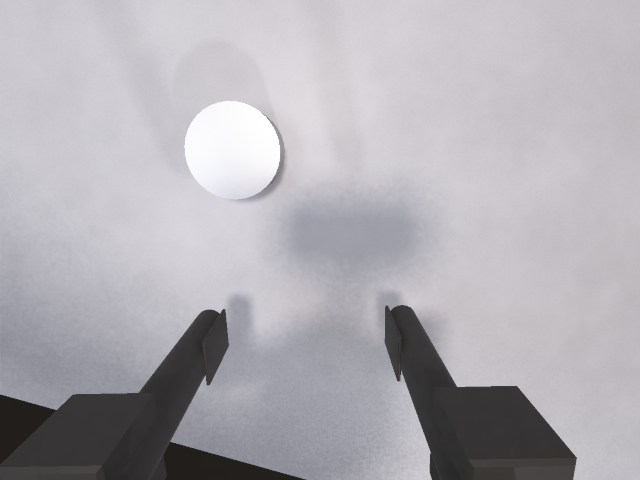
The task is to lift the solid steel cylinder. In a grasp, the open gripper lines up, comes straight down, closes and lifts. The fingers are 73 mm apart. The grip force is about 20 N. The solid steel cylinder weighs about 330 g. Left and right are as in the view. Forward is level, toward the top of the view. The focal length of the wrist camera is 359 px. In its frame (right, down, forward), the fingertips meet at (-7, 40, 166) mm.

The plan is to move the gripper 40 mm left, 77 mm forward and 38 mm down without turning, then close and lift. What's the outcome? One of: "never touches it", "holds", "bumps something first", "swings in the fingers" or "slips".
holds

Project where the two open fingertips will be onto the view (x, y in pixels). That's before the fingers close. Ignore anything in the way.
(159, 155) and (300, 151)

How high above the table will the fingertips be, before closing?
20 mm

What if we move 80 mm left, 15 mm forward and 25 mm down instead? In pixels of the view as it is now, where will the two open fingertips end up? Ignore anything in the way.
(85, 278) and (223, 275)
